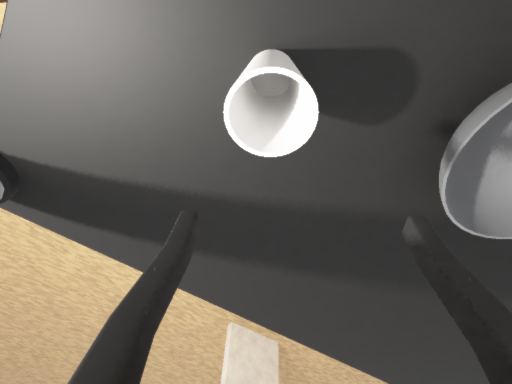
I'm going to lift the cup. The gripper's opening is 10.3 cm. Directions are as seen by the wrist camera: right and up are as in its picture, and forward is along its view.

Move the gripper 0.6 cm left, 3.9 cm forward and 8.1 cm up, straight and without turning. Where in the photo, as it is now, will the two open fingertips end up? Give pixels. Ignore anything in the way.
(201, 89) and (363, 89)

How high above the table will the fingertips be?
10.6 cm

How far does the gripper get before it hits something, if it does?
All the way
